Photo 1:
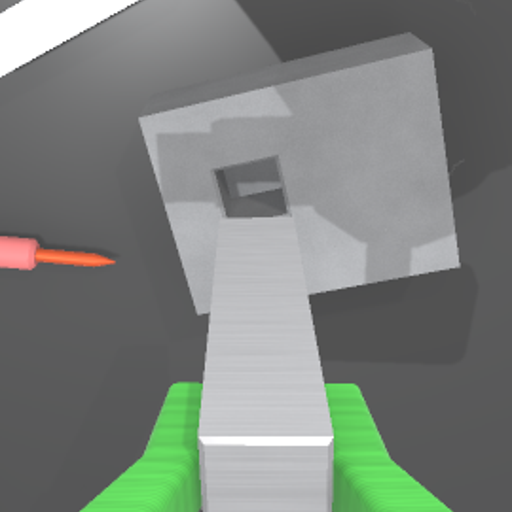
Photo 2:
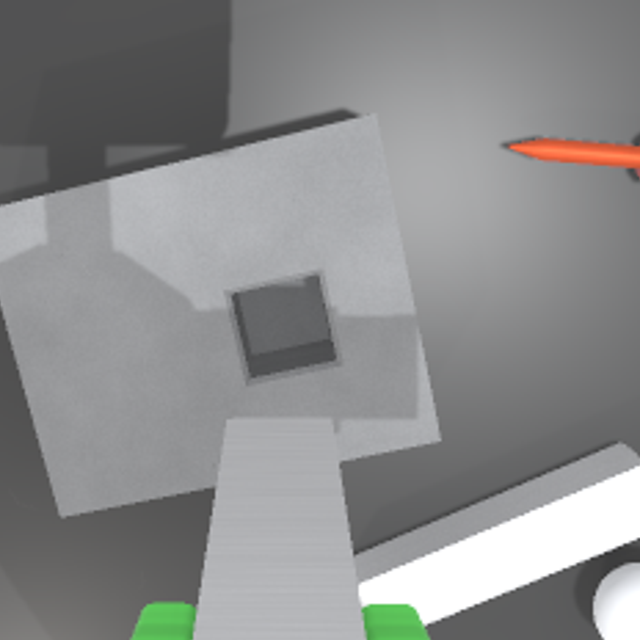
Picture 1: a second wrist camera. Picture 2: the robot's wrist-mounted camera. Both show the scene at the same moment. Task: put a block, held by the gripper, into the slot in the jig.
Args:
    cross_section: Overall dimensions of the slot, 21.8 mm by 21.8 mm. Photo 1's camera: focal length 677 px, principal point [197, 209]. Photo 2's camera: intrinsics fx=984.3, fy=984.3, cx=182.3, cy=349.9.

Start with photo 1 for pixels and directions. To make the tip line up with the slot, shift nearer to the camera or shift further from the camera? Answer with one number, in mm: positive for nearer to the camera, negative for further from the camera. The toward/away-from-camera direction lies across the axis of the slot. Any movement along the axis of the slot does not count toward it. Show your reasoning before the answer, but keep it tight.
Tip at [257, 249], slot at [251, 194]
Gap along the axis ≈ 67.4 mm
Pushed straight in, it lands at [255, 162]
Its miss has a component of 31.3 px nearer to the camera
Scale that way ≈ 2.66 px/mm
Offset = 31.3 / 2.66 = 11.8 mm
Answer: -11.8
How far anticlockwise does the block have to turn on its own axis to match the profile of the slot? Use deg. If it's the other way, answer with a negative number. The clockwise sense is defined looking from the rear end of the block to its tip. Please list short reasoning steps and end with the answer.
Across its tip, its midline runs from [224, 250] to [289, 249]
Matched to the slot, that would run from [225, 256] to [289, 243]
So it's rolled about 11° clockwise
Answer: 11
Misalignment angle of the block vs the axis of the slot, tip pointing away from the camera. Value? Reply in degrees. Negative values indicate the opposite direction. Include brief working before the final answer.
Tip at [257, 249]
50 mm back along its center line: [261, 357]
If it were straight, that would be at [258, 368]
The difference has a component of 11.0 px nearer to the camera
At about 4.4 px/mm, that's 11.0 / 4.4 = 2.5 mm
Its rear end leans asin(2.5 / 50) = 3° that way, so its tip points further from the camera
Answer: 3
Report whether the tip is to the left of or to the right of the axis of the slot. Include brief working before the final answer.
Tip at [257, 249], slot at [251, 194]
Gap along the axis ≈ 67.4 mm
Pushed straight in, it lands at [255, 162]
Its miss has a component of 4.5 px to the right
Scale that way ≈ 2.86 px/mm
Offset = 4.5 / 2.86 = 1.6 mm
Answer: right
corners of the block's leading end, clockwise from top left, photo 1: [223, 220], [289, 218], [290, 278], [225, 279]
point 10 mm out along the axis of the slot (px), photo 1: [251, 205]
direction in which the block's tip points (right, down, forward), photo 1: [0.07, -0.35, 0.93]
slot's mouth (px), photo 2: [283, 328]
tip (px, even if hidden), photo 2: [280, 465]
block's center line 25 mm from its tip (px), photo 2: [280, 525]
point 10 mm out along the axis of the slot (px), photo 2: [284, 336]
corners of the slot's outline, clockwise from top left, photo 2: [230, 294], [318, 274], [337, 361], [250, 379]
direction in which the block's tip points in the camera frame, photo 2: [0.09, -0.26, 0.96]
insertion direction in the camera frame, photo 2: [0.09, -0.21, 0.97]
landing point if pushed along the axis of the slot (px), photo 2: [277, 375]
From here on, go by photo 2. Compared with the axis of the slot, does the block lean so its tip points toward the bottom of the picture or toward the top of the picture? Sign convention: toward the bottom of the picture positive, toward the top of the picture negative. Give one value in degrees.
-3
